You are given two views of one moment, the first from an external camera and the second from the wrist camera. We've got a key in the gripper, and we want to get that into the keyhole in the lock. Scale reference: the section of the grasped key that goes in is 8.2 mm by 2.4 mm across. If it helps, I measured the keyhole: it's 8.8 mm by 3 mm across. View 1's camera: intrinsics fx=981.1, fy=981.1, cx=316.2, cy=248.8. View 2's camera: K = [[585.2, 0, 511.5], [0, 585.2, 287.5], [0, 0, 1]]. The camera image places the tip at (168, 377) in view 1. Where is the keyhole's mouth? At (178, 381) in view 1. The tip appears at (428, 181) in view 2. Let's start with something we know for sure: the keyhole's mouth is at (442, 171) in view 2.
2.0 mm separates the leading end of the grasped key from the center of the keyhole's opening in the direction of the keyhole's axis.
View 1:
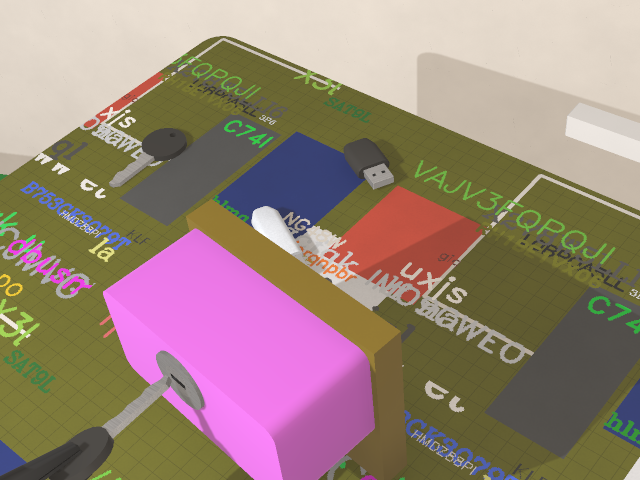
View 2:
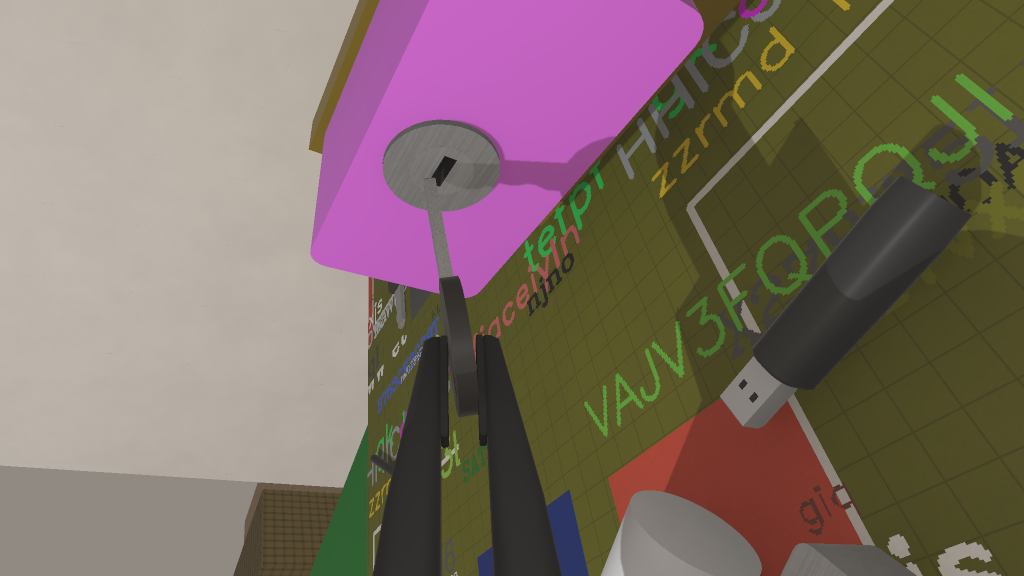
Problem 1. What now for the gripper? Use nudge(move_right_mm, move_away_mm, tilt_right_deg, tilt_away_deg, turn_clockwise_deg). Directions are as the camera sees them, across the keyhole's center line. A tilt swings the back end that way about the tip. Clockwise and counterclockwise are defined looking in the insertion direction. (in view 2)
nudge(3.0, -1.1, -6, -2, 27)
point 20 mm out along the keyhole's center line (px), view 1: (134, 415)
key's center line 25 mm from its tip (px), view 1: (115, 424)
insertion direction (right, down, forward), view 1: [0.72, -0.54, 0.44]
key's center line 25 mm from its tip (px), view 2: (445, 274)
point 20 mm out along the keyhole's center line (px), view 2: (445, 240)
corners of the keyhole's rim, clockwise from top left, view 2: (444, 155), (457, 160), (439, 186), (427, 182)
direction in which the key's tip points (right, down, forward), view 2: [-0.20, -0.82, 0.53]
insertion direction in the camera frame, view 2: [-0.10, -0.81, 0.58]
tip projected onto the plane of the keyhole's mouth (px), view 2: (428, 175)
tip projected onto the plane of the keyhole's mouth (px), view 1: (173, 374)
